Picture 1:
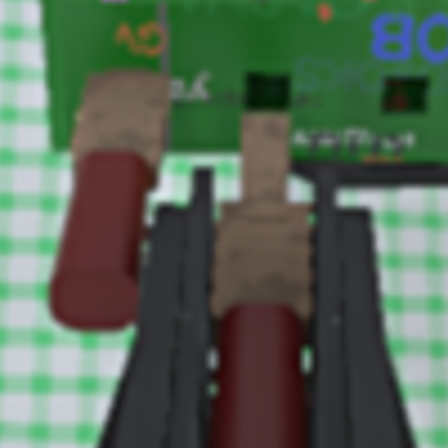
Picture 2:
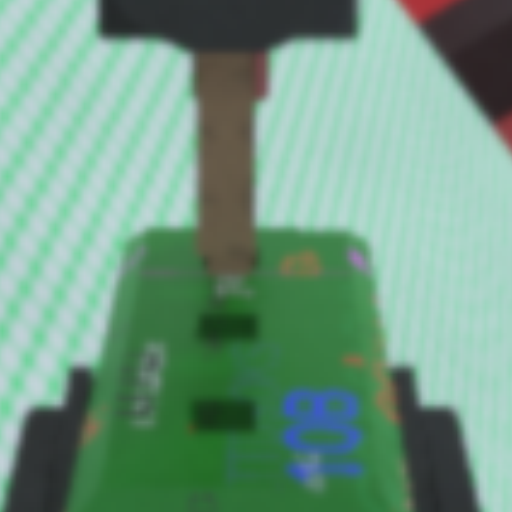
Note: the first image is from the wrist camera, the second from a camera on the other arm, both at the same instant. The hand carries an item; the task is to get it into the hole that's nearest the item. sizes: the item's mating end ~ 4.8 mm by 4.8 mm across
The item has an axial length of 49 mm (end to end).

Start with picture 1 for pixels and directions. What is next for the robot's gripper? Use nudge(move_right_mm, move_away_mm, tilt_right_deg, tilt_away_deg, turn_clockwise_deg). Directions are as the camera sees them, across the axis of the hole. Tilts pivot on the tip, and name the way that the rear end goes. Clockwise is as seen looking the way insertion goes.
nudge(0.1, 0.0, 0, 0, 0)
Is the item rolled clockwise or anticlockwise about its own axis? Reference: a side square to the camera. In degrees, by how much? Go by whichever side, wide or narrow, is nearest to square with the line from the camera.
Can't tell exactly from this view: somewhere between 25.0° clockwise and 5.0° anticlockwise. A closer look or another angle would help.
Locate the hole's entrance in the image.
[267, 92]
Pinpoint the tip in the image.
[265, 132]
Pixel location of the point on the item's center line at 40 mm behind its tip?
[258, 414]
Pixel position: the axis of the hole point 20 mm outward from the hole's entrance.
[264, 205]
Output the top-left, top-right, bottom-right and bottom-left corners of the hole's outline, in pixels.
[244, 72], [291, 73], [289, 112], [243, 111]
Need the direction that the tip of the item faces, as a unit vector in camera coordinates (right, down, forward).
[0.01, -0.55, 0.83]
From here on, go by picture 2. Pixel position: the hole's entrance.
[227, 327]
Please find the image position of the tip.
[226, 244]
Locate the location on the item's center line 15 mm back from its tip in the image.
[226, 69]
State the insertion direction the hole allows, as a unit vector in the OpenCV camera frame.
[0.00, 0.92, 0.40]
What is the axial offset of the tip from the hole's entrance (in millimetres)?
7.6 mm
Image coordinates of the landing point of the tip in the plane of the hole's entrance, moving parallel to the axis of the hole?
[226, 327]
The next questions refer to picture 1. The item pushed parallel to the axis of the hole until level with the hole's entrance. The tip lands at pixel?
[266, 92]
